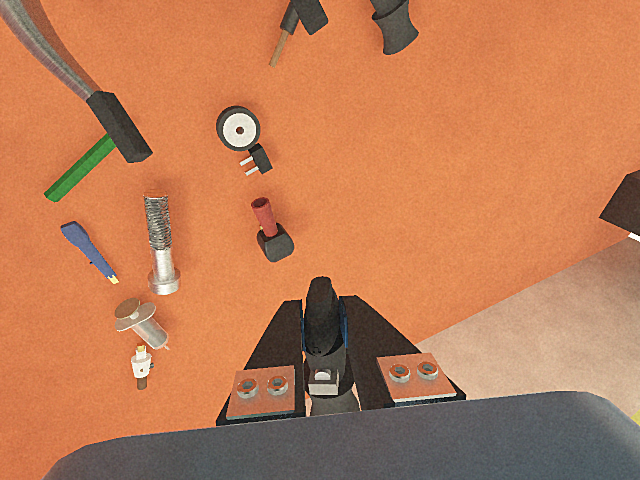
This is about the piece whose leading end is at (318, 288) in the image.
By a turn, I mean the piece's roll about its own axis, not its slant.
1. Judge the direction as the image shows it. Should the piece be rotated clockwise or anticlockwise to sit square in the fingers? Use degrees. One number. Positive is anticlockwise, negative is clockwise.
+12
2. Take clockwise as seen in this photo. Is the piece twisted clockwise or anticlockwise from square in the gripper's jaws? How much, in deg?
clockwise, 12°
